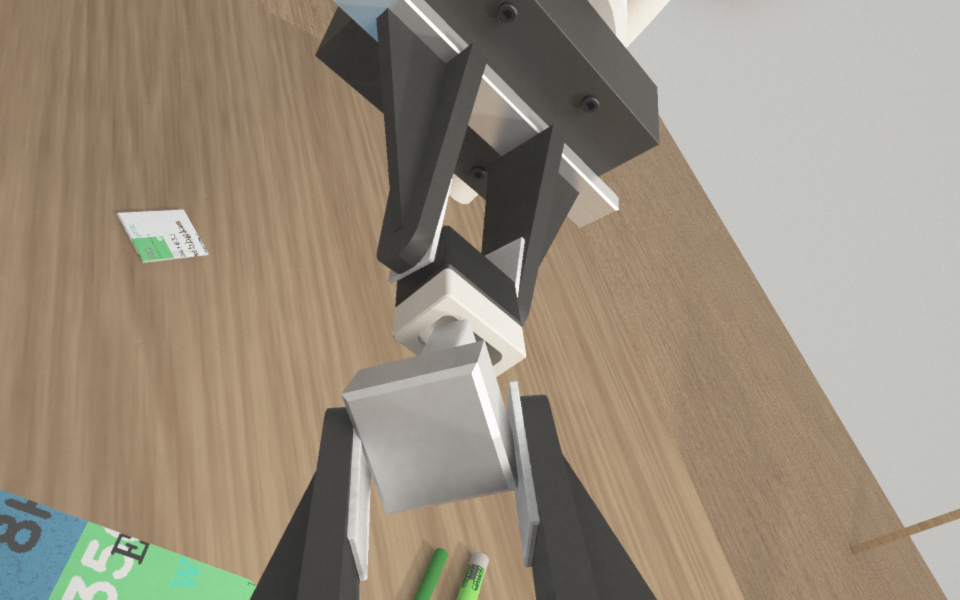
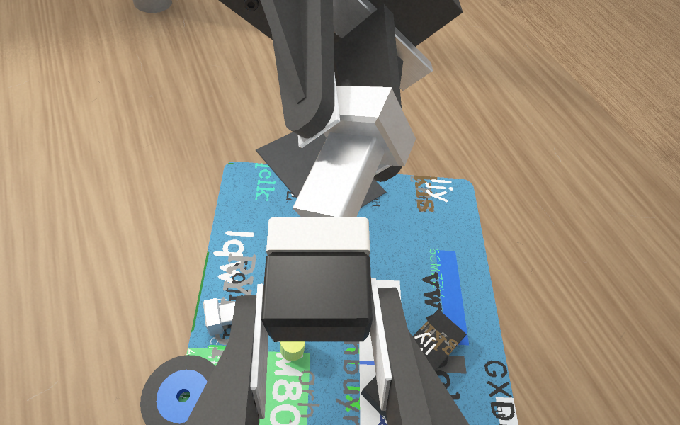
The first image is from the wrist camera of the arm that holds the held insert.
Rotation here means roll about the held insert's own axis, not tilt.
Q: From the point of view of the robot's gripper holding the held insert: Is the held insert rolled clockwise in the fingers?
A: no

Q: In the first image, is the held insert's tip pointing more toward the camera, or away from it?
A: away

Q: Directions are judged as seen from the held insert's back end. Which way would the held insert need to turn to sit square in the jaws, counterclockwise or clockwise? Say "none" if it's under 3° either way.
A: clockwise
